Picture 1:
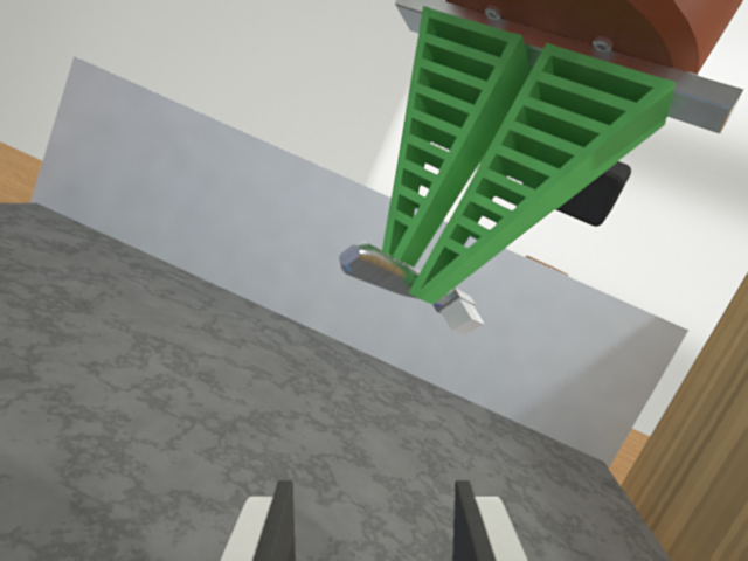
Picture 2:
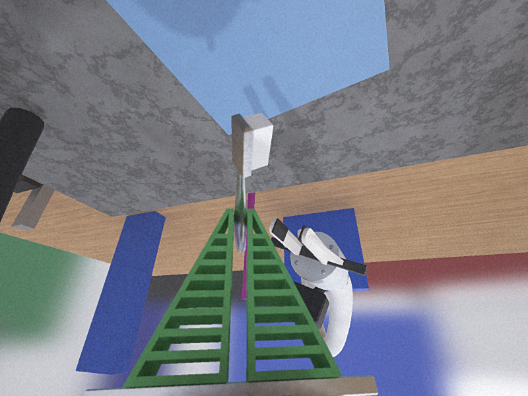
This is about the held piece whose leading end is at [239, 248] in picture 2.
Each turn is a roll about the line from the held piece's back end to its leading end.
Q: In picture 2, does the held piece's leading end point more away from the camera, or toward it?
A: away

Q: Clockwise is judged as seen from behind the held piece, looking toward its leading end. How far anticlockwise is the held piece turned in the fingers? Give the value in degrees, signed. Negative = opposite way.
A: 27.2

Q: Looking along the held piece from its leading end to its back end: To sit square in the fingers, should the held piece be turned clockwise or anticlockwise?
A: anticlockwise

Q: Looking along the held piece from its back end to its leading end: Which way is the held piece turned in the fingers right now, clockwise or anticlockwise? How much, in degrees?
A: 27.2° anticlockwise

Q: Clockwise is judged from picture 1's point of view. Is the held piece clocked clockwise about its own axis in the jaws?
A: yes
